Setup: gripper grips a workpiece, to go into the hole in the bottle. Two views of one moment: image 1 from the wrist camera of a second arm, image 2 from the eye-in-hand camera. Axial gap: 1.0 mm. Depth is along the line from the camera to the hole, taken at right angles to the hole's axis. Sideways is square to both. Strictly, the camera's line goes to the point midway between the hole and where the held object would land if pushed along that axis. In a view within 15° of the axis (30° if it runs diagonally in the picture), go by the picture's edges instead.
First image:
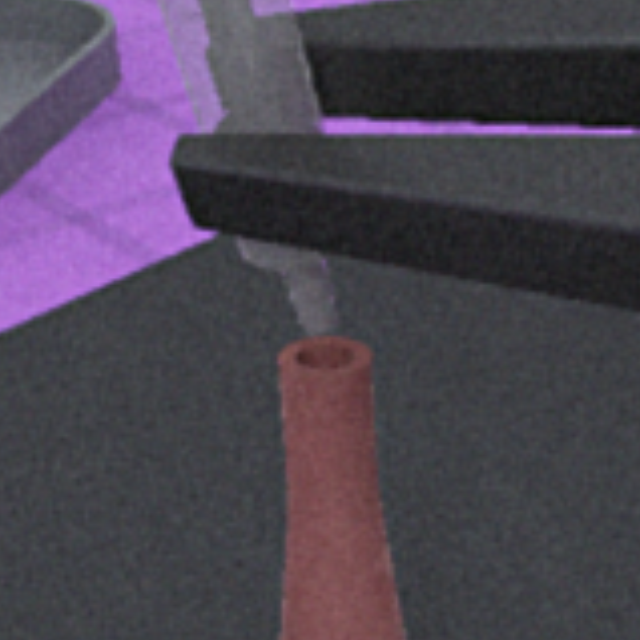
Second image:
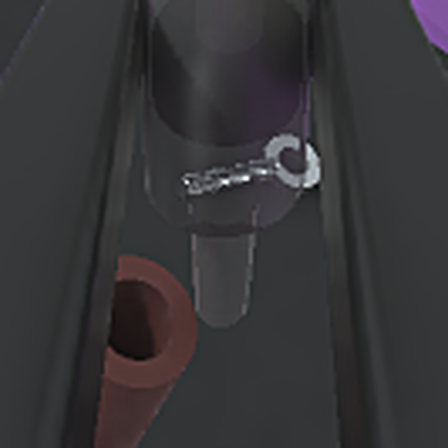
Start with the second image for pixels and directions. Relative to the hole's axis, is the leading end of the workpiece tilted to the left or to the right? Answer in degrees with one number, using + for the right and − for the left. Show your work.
Leading end at [221, 303]
30 mm back along its center line: [229, 31]
If it were straight, that would be at [367, 69]
The difference has a component of 137.7 px to the left
At about 12.6 px/mm, that's 137.7 / 12.6 = 10.9 mm
Its top leans asin(10.9 / 30) = 21° that way, so its leading end points to the right
So: +21

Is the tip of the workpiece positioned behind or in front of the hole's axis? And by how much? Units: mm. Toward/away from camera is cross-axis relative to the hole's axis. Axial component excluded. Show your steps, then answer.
The second image: leading end at [221, 303], hole at [135, 318]
The first image: leading end at [319, 321], hole at [325, 356]
Let g be the gap along the axis, d the offset away from the second image's camera, and s the offset to the right in the second image
s ≈ 5.7 mm
In the second image it looks 4.8 mm out along the axis: 0.62 g + 0.79 d - 0.03 s = 4.8
In the first image it looks 4.4 mm out along the axis: 0.9 g + 0.29 d + 0.33 s = 4.4
Solving: g = 1.0 mm, d = 5.5 mm
So: Behind, 5.5 mm

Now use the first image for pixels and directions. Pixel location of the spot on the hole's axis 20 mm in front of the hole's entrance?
[315, 200]

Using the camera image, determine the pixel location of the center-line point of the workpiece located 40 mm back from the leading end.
[243, 64]

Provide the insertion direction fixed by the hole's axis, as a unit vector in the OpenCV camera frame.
[-0.03, 0.80, 0.60]

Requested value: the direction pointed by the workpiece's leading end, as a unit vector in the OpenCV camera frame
[0.09, 0.53, 0.84]

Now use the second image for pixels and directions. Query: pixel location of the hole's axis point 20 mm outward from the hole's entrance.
[226, 163]

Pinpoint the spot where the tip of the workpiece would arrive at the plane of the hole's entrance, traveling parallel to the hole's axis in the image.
[217, 311]

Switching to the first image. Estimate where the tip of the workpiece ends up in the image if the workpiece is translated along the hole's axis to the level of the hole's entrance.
[320, 328]
